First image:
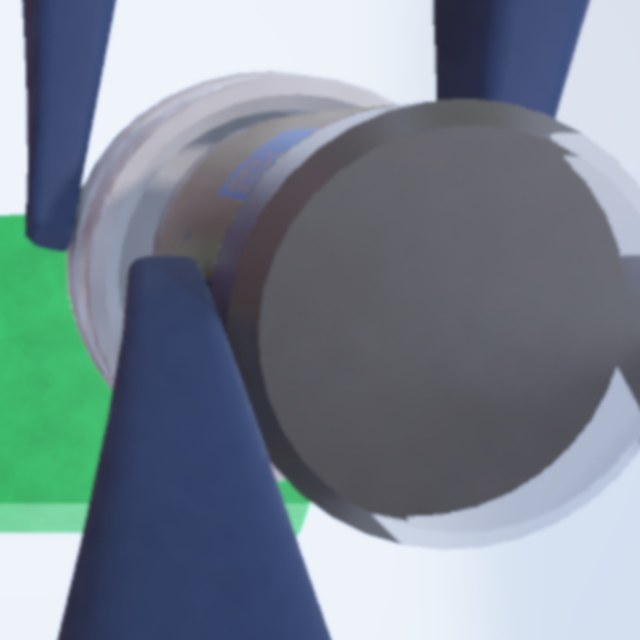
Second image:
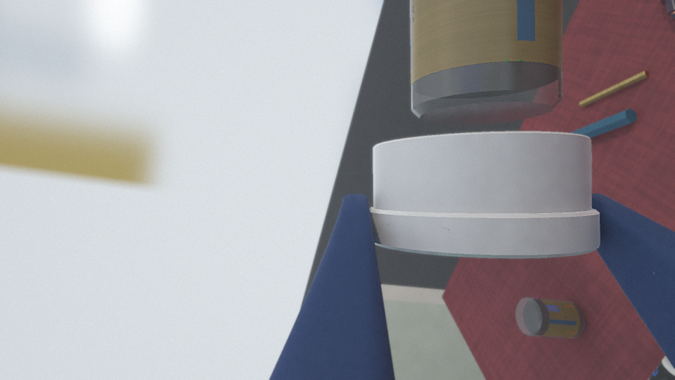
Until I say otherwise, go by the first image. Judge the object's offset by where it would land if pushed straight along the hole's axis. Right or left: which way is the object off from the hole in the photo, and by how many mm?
Left, 1.0 mm
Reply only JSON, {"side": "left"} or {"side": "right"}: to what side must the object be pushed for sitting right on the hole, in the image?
{"side": "right"}
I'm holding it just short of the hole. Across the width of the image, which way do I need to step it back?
To the right.
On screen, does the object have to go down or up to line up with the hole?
Down
